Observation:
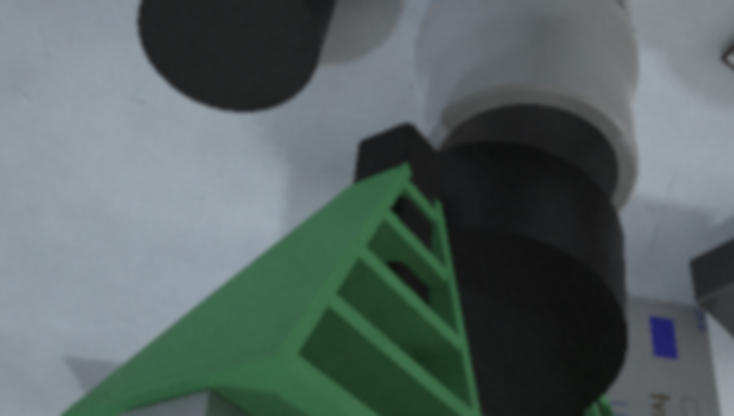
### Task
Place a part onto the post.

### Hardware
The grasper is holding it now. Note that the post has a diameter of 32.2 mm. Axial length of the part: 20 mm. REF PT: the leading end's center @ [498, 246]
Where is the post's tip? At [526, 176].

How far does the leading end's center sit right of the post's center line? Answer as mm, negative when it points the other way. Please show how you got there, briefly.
Leading end at [498, 246], post at [526, 176]
Gap along the axis ≈ 4.4 mm
Pushed straight on, it lands at [498, 225]
Its miss has a component of 26.5 px left
Scale that way ≈ 6.9 px/mm
Offset = 26.5 / 6.9 = 3.8 mm
So: -3.8
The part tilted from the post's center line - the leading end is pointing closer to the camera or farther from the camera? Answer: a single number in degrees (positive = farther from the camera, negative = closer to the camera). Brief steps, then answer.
If it were straight, the part would be seen about 47° from end-on
It's seen about 39° from end-on
Its back end leans 47 - 39 = 8° closer to the camera, so its leading end points farther from the camera
So: 8
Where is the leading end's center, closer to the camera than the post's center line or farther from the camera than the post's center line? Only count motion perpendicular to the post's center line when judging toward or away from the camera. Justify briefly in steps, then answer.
Leading end at [498, 246], post at [526, 176]
Gap along the axis ≈ 4.4 mm
Pushed straight on, it lands at [498, 225]
Its miss has a component of 49.5 px farther from the camera
Scale that way ≈ 4.9 px/mm
Offset = 49.5 / 4.9 = 10.1 mm
So: farther
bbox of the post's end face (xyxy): [417, 90, 634, 249]
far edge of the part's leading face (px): [496, 336]
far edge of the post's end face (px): [523, 249]
